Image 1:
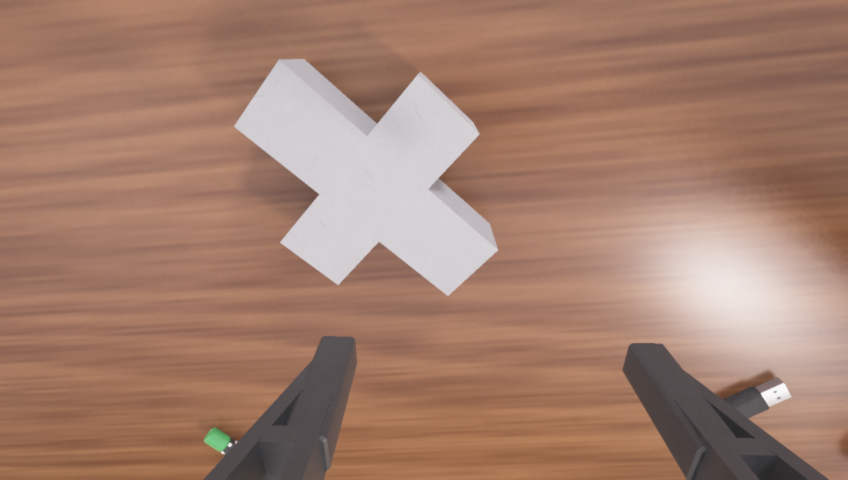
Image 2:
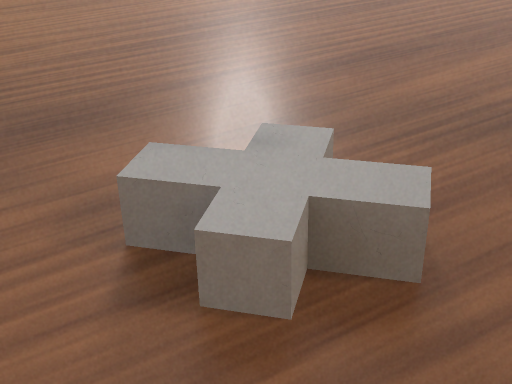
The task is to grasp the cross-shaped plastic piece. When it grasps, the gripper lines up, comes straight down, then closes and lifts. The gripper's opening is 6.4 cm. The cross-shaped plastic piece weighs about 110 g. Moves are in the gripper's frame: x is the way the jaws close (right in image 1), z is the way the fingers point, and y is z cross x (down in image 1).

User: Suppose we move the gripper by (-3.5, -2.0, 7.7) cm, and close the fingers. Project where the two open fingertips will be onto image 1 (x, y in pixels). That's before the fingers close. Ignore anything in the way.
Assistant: (299, 179) and (461, 181)

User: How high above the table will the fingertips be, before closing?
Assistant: 1.4 cm

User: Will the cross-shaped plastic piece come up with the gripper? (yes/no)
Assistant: yes

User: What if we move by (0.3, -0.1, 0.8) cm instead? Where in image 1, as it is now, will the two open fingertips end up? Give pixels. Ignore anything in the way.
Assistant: (373, 327) and (624, 333)

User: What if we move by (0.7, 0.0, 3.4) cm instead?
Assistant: (398, 280) and (602, 284)

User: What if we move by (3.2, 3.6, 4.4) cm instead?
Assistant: (467, 352) and (640, 356)

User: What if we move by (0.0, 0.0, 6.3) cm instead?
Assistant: (385, 241) and (554, 244)

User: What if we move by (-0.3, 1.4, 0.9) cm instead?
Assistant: (354, 370) and (587, 375)

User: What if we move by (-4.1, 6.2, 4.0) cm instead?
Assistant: (281, 406) and (443, 410)

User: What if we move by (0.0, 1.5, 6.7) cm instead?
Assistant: (388, 271) and (546, 274)
